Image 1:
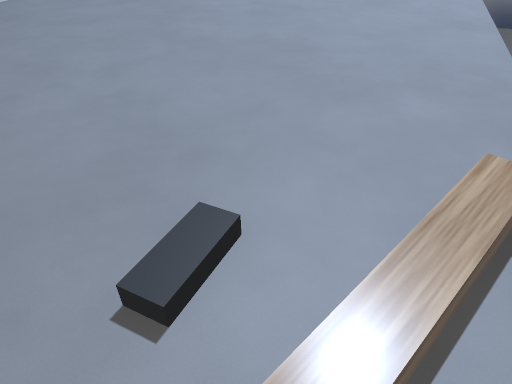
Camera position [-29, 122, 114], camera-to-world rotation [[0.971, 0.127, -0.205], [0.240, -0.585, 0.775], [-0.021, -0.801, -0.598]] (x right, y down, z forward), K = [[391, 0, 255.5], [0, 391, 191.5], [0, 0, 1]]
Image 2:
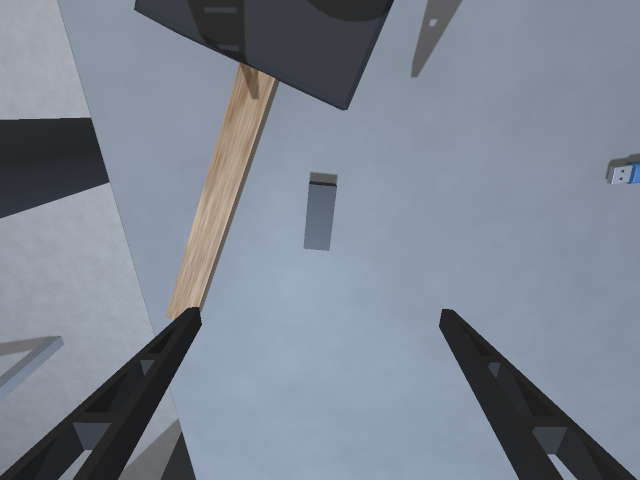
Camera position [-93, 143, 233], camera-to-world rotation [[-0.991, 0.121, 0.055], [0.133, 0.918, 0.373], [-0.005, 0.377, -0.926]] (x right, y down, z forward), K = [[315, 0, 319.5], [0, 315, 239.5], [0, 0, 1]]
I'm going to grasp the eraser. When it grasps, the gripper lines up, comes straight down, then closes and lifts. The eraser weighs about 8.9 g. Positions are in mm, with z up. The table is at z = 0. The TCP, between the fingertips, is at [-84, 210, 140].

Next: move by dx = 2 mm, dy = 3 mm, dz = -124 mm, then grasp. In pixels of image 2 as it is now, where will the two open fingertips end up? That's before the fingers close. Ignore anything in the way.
[260, 217] and [377, 218]

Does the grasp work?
No
